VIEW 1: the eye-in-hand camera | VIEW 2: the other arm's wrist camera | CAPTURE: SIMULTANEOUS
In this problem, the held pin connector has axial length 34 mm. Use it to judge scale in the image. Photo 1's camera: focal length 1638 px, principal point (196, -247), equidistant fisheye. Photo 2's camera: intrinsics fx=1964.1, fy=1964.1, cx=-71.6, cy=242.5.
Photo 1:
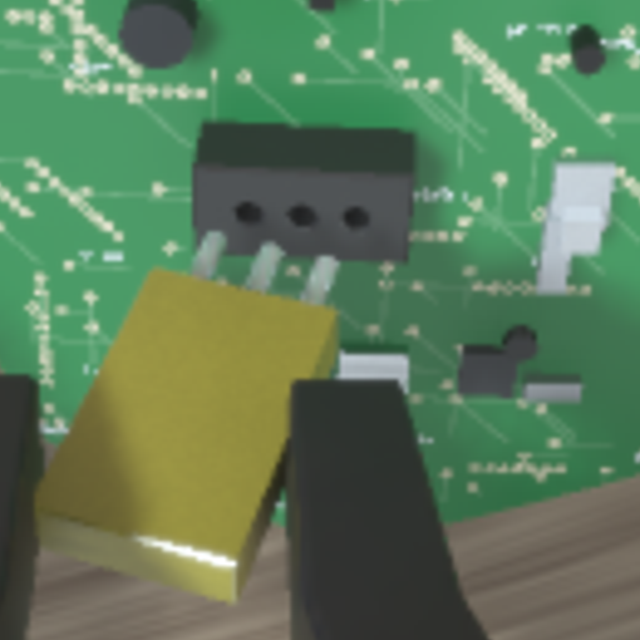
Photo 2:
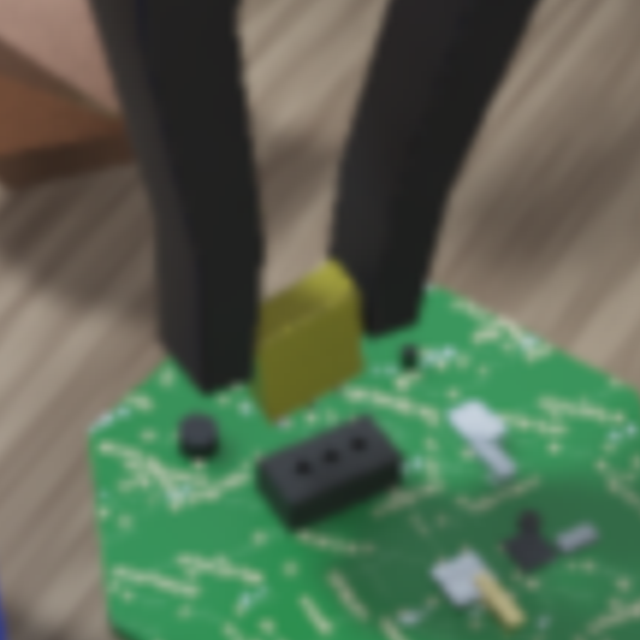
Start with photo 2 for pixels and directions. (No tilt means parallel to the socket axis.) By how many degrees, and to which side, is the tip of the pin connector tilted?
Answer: 5.2° to the right
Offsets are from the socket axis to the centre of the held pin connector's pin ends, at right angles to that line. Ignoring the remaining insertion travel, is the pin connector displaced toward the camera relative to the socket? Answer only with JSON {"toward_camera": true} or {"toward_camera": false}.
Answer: {"toward_camera": false}
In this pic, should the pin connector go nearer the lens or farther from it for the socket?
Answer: Nearer
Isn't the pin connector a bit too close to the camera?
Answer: No
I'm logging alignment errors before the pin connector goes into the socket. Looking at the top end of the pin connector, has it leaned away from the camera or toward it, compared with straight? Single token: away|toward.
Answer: toward
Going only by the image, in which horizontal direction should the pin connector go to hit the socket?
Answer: Rightward
